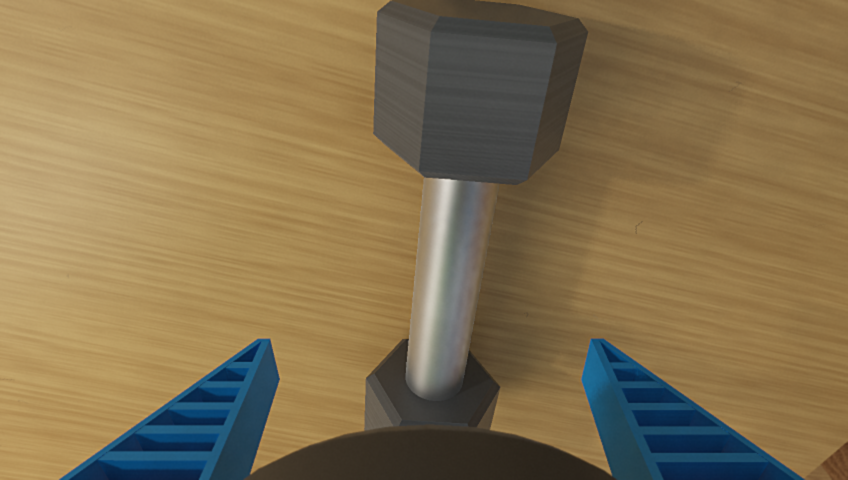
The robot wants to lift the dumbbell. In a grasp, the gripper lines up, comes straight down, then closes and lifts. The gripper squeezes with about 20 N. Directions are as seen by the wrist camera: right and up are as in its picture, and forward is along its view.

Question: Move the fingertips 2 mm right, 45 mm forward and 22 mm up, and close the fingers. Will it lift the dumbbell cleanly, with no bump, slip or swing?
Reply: Yes.
